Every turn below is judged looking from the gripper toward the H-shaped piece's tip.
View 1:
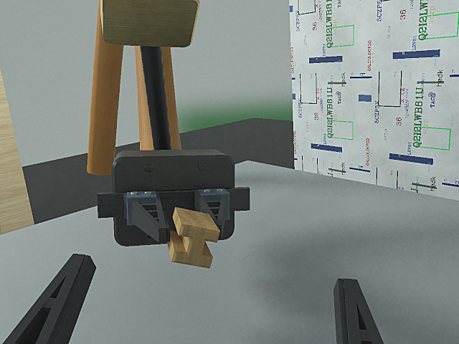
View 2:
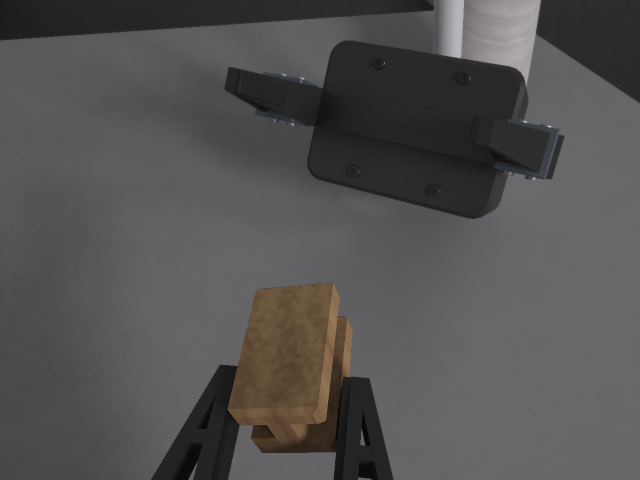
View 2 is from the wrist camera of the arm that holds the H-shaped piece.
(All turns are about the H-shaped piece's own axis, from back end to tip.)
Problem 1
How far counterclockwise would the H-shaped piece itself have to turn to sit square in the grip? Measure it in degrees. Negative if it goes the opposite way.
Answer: -15
